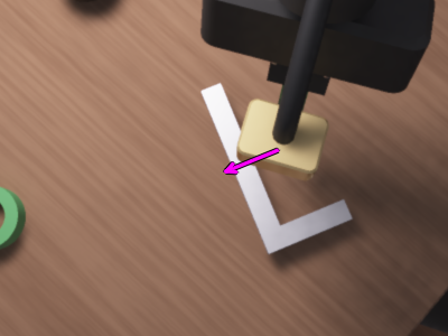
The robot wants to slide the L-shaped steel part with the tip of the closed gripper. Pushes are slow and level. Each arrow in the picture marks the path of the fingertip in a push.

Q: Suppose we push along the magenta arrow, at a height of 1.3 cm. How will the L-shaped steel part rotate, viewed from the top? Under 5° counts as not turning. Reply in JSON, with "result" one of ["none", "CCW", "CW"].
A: {"result": "CCW"}
